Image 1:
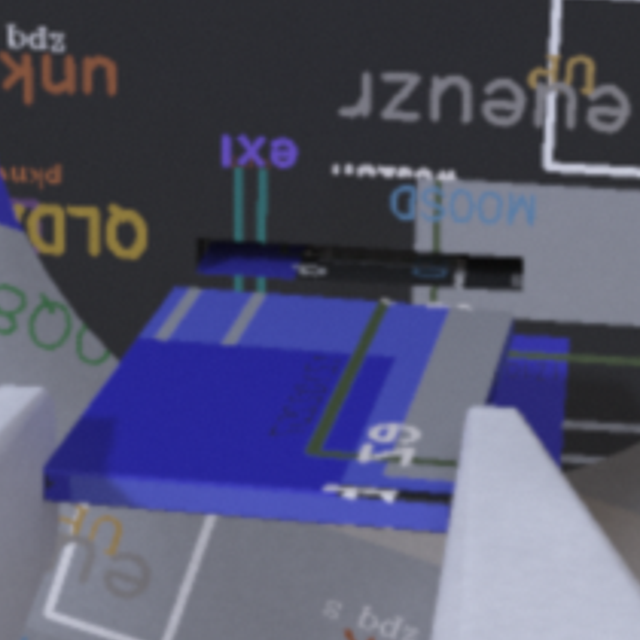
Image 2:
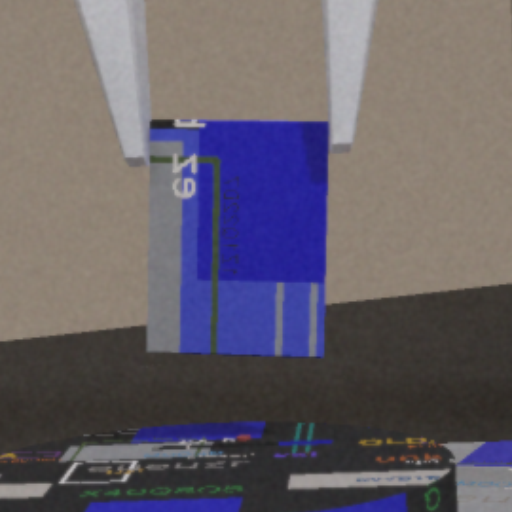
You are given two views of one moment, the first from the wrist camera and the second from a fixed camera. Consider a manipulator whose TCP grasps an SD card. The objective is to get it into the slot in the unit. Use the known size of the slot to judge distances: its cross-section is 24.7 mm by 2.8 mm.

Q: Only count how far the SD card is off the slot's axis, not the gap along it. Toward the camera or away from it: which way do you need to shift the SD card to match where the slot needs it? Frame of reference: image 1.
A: Away
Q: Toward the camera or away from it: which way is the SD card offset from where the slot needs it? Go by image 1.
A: Toward
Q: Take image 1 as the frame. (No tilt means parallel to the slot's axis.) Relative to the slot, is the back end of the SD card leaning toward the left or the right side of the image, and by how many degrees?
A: Toward the left side, 5 degrees
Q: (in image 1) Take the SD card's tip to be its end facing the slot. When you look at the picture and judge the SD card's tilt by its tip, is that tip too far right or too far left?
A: The tip is too far right.
